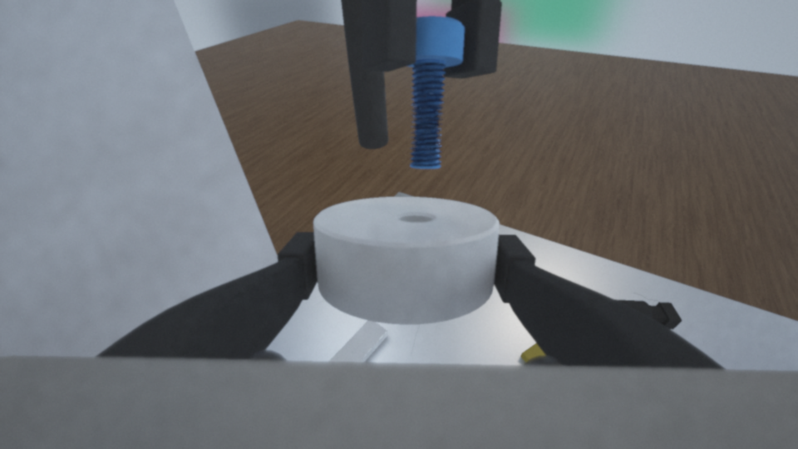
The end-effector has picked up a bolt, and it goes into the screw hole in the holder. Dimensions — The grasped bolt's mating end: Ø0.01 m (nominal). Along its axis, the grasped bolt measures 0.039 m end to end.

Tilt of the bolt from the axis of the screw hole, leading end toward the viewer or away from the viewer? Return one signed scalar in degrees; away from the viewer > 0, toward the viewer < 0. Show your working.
Leading end at (425, 167)
30 mm back along its center line: (428, 61)
If it were straight, that would be at (428, 62)
The difference has a component of 0.0 px toward the viewer
At about 0.67 px/mm, that's 0.0 / 0.67 = 0.0 mm
Its back end leans asin(0.0 / 30) = 0° that way
Final answer: 0

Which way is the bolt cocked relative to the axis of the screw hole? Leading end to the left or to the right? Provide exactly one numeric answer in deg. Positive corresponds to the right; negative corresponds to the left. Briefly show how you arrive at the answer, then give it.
Leading end at (425, 167)
30 mm back along its center line: (428, 61)
If it were straight, that would be at (428, 62)
The difference has a component of 0.8 px to the right
At about 3.49 px/mm, that's 0.8 / 3.49 = 0.2 mm
Its back end leans asin(0.2 / 30) = 0° that way
Final answer: 0

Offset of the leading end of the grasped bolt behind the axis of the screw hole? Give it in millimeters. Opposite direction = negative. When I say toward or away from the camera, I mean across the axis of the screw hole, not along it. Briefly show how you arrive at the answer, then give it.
Leading end at (425, 167), screw hole at (415, 216)
Gap along the axis ≈ 15.8 mm
Pushed straight in, it lands at (424, 215)
Its miss has a component of 1.1 px away from the viewer
Scale that way ≈ 0.78 px/mm
Offset = 1.1 / 0.78 = 1.4 mm
Final answer: 1.4
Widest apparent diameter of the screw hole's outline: 35 px
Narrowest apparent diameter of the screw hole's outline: 9 px
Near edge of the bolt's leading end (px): (425, 168)
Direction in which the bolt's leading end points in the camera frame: [-0.01, 0.96, 0.28]
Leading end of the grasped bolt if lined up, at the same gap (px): (416, 167)
